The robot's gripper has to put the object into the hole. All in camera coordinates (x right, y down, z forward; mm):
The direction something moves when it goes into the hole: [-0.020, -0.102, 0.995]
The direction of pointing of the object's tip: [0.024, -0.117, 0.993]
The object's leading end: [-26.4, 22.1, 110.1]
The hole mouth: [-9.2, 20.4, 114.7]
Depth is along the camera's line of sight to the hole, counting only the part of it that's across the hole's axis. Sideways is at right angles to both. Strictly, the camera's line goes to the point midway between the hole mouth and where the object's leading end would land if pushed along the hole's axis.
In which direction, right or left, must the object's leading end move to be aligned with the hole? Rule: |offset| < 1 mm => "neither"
Right
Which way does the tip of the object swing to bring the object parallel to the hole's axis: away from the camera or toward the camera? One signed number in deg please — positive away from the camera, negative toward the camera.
2
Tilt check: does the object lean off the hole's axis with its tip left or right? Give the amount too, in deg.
Right, 2°
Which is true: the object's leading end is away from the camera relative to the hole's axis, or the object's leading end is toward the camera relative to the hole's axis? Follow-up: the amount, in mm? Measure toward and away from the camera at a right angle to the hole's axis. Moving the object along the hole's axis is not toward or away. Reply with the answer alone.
Away, 8.6 mm
